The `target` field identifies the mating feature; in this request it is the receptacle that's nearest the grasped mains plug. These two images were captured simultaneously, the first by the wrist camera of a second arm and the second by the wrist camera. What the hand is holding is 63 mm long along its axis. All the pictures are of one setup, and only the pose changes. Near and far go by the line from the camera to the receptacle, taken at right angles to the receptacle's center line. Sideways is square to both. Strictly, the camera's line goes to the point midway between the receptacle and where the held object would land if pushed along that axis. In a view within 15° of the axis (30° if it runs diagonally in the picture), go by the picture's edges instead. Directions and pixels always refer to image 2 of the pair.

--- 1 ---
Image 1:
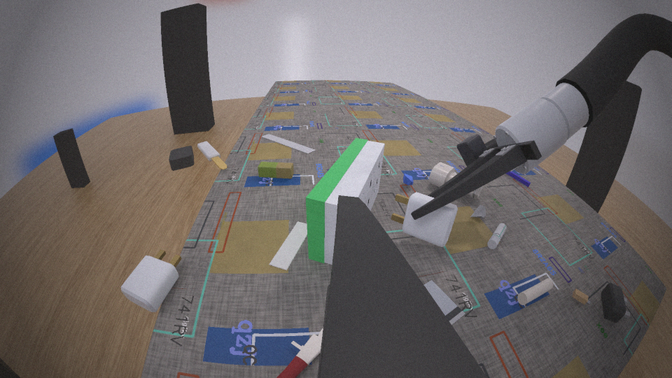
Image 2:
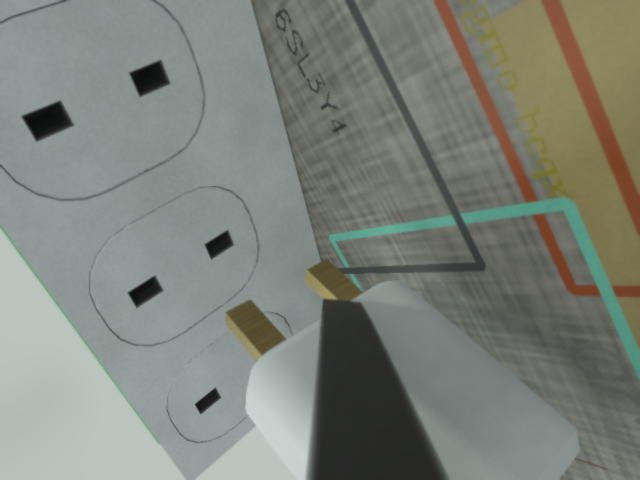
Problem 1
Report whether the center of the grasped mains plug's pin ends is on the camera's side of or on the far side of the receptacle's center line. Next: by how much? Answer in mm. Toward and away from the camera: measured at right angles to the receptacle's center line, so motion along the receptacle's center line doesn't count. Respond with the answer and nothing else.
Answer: 4.4 mm to the far side
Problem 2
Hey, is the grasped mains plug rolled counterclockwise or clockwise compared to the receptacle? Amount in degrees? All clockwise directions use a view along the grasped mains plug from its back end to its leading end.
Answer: 10 deg clockwise
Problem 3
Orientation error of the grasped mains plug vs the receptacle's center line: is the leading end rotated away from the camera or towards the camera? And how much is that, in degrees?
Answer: 15 deg towards
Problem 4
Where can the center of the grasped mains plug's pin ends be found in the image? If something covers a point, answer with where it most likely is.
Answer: [277, 288]
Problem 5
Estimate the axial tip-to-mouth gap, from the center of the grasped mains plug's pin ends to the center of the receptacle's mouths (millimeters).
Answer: 27.1

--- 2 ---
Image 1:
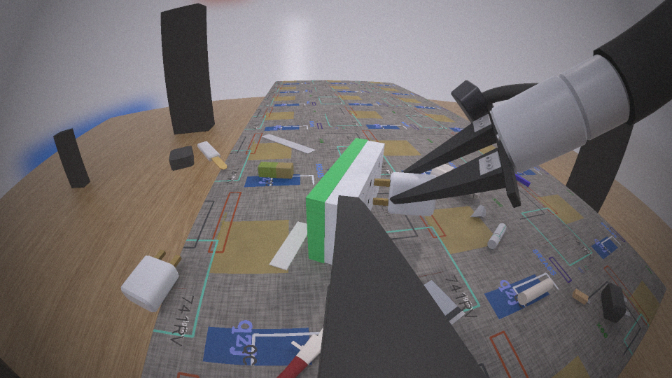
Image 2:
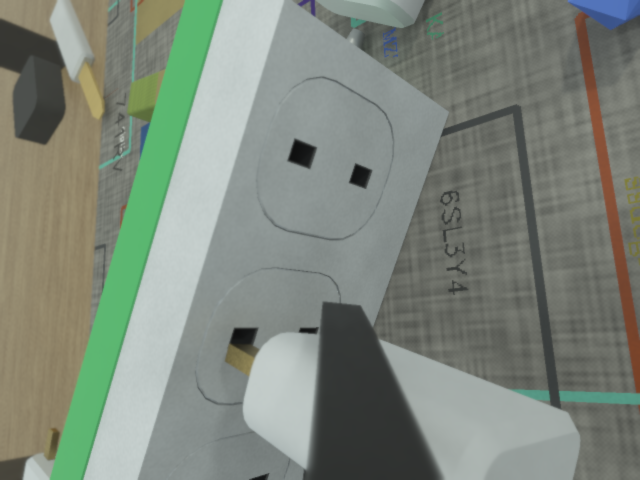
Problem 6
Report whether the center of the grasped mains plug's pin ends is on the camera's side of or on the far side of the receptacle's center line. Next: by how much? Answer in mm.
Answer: 2.3 mm to the camera's side
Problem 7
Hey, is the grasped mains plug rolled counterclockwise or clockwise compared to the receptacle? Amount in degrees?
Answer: 3 deg clockwise
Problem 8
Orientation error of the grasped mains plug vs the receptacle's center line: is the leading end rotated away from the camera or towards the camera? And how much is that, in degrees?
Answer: 7 deg away
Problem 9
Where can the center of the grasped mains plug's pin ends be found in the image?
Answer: [274, 353]
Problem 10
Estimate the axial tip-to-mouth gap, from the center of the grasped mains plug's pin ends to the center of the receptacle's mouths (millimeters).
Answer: 4.1
